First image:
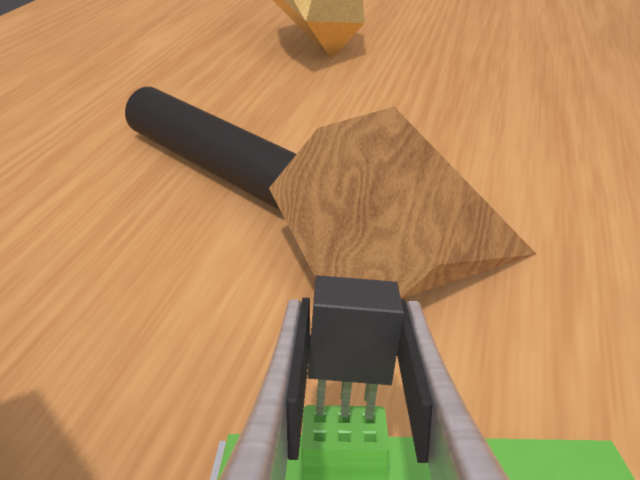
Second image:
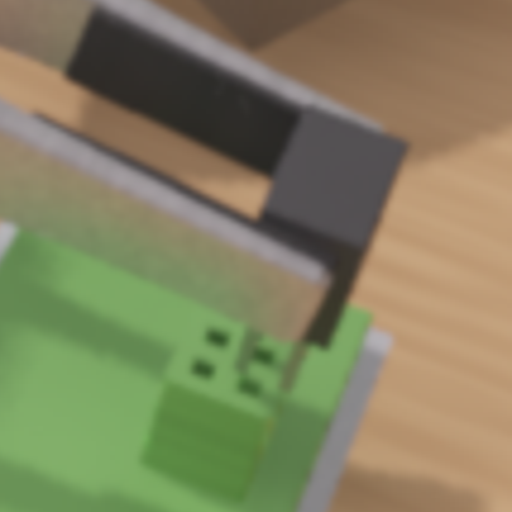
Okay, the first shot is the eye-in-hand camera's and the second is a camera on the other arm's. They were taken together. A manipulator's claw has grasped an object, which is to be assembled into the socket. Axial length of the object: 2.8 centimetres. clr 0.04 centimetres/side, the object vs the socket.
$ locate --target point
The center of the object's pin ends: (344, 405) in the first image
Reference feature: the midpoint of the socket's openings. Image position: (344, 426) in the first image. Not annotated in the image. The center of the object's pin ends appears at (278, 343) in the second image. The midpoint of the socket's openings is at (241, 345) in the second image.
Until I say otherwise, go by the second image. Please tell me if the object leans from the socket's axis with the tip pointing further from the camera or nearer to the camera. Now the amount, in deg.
4.5° further
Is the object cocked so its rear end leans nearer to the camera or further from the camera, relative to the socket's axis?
Nearer
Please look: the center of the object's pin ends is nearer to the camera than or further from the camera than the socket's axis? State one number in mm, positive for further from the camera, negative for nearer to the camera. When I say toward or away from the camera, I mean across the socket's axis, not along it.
-0.1
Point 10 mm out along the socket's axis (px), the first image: (345, 388)
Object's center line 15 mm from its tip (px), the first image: (351, 347)
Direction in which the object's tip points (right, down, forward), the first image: [-0.07, 0.90, 0.42]
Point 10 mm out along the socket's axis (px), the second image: (262, 281)
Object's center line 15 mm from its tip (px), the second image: (309, 253)
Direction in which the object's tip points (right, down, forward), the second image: [-0.18, 0.69, 0.70]
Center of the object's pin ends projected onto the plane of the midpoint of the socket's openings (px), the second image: (273, 357)
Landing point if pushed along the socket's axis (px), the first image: (343, 414)
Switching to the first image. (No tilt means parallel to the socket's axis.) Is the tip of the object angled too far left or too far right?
Too far left
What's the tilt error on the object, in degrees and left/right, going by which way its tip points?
4.5° left
